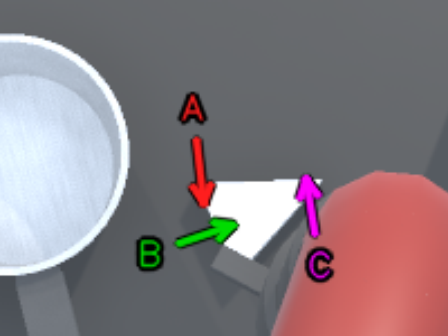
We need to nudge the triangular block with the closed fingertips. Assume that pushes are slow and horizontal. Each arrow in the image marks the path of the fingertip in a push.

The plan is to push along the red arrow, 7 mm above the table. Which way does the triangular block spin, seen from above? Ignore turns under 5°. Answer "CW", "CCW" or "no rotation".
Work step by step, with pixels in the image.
The push goes from (196, 140) to (203, 203).
In the image, it goes mostly down.
The center of mass is at (252, 213).
The push's line passes left of the center of mass.
Pushing down, left of the center of mass, turns it counterclockwise.
Answer: CCW
